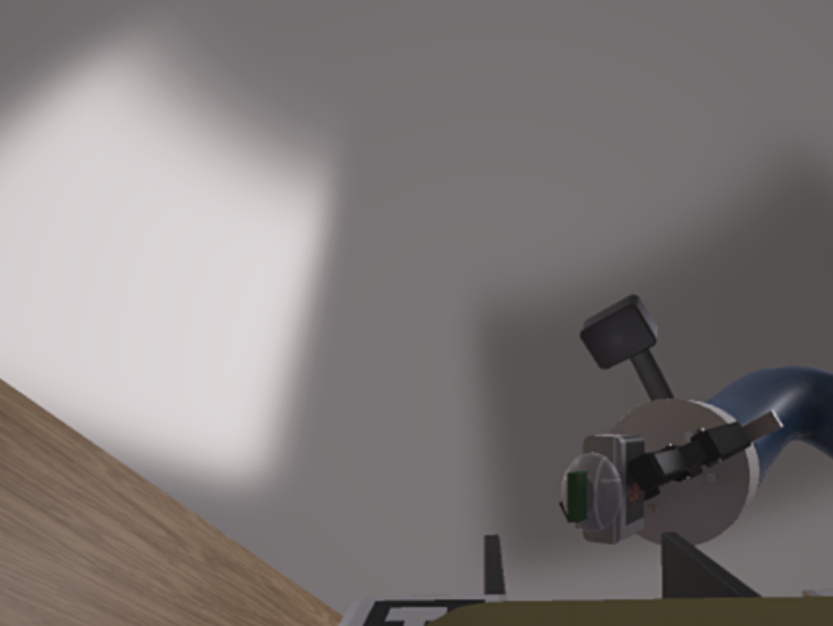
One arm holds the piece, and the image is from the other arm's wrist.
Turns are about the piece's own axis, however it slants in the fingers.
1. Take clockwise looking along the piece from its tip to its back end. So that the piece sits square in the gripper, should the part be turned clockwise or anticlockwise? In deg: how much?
Anticlockwise, 29°
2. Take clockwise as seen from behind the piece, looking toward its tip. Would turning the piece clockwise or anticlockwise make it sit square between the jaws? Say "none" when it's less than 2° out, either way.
Clockwise
